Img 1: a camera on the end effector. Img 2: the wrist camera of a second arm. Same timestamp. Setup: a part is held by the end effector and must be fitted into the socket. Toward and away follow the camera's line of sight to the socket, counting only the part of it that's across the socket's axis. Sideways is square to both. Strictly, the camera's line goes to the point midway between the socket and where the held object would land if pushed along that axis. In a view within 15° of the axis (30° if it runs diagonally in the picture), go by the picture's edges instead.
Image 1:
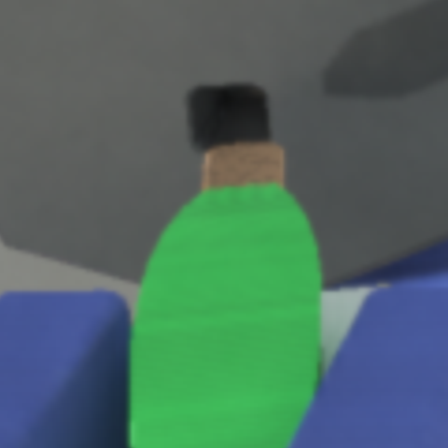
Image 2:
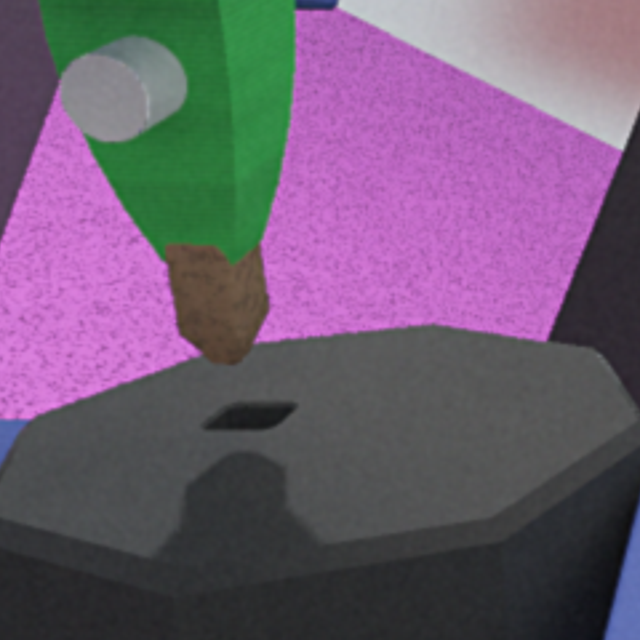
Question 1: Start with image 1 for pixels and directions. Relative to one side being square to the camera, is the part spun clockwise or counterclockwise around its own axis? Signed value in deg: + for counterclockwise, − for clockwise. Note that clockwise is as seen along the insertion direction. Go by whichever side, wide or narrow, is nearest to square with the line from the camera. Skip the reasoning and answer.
4
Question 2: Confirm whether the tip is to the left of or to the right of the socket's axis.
Right
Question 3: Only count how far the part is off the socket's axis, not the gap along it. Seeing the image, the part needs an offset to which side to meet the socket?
The left
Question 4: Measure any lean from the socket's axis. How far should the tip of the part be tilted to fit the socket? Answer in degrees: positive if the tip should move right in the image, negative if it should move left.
+10°
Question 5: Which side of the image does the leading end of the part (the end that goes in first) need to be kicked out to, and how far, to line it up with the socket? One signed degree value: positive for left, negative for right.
-10°
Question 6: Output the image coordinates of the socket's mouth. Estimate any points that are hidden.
(229, 119)
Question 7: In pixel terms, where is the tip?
(246, 156)
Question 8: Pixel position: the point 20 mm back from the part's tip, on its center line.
(237, 305)
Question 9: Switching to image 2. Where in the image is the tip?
(231, 357)
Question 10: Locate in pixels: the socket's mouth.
(250, 415)
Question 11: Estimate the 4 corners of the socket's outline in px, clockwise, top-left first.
(197, 429), (231, 402), (299, 403), (269, 429)
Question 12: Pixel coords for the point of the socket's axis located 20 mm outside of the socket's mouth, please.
(237, 177)
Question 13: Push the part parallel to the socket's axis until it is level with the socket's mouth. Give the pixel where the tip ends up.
(235, 428)
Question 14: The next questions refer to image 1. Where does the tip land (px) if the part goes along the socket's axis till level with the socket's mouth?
(264, 118)
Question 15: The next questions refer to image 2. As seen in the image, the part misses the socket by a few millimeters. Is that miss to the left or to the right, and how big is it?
To the left, 1.2 mm
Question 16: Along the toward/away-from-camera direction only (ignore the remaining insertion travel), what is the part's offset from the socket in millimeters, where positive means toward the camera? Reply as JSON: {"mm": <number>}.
{"mm": 2.3}
